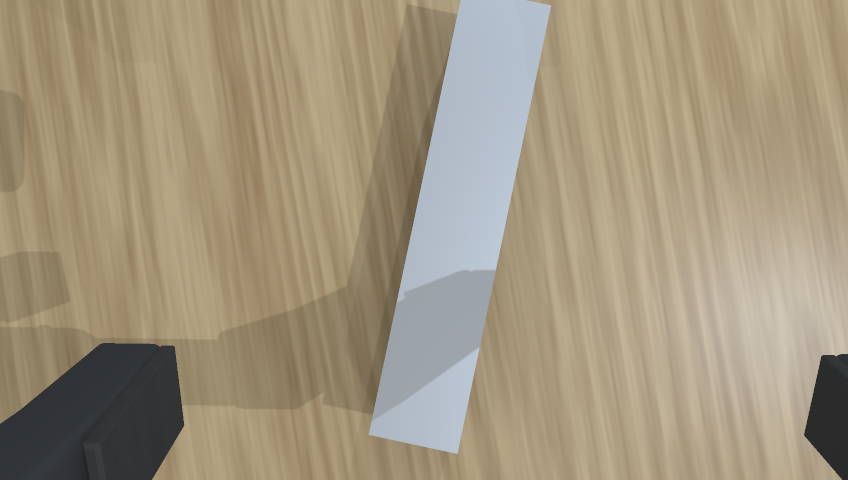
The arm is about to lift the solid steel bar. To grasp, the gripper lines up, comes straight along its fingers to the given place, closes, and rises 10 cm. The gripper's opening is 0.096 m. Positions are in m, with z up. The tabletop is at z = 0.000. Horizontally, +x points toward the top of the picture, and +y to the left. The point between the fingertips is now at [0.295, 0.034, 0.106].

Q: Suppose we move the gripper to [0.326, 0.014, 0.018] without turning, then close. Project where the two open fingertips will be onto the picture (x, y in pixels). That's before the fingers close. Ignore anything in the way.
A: [364, 213] and [704, 217]

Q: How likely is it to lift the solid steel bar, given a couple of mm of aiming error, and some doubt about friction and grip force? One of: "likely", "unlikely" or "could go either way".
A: likely

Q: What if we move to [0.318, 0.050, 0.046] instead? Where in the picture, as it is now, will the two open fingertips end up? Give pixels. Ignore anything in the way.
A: [204, 239] and [602, 244]

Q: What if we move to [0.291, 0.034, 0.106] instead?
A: [180, 409] and [811, 418]

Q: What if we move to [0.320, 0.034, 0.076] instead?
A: [237, 227] and [724, 233]

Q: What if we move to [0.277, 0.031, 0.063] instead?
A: [265, 428] and [712, 435]
